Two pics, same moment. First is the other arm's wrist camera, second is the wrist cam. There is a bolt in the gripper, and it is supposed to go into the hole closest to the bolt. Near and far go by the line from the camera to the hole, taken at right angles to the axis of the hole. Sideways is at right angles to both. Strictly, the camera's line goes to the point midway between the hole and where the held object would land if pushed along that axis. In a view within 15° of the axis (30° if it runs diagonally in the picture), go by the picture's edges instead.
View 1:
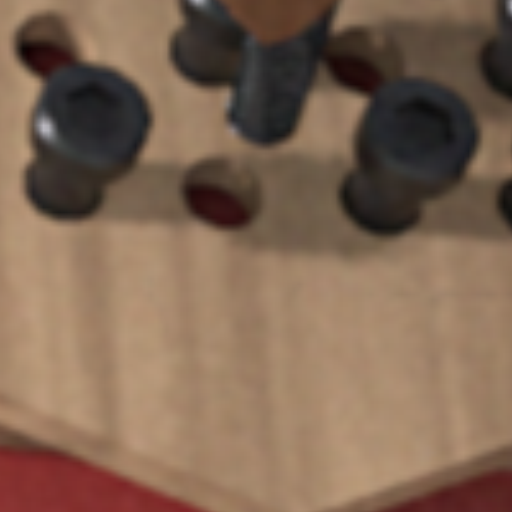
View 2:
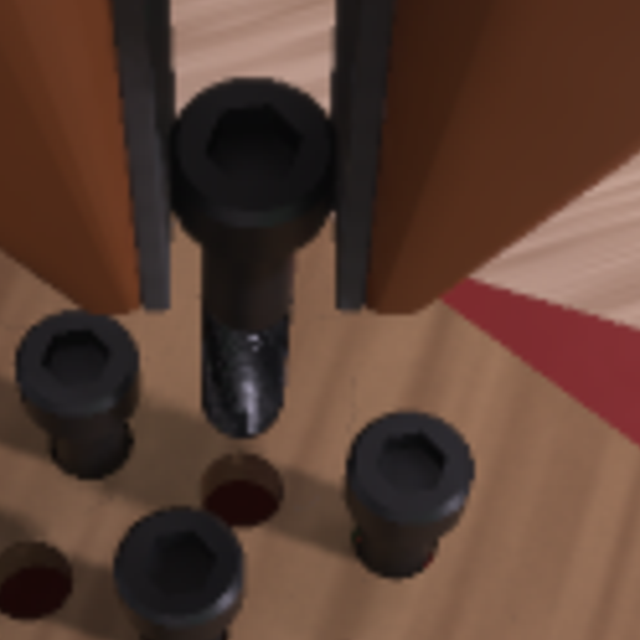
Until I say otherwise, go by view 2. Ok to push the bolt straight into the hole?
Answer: No. Tilt the bolt's top 6° farther from the camera, pivoting on its tip. Then slide it straight in.
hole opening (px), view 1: [222, 193]
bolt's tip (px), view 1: [261, 118]
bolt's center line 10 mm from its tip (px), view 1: [284, 47]
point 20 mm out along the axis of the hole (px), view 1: [279, 77]
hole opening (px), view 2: [241, 490]
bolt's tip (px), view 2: [242, 403]
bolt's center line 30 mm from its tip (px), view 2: [252, 183]
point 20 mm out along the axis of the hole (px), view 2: [241, 361]
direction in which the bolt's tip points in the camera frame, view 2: [-0.02, 0.31, 0.95]
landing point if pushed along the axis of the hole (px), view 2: [241, 487]
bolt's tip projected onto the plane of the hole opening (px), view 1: [222, 196]
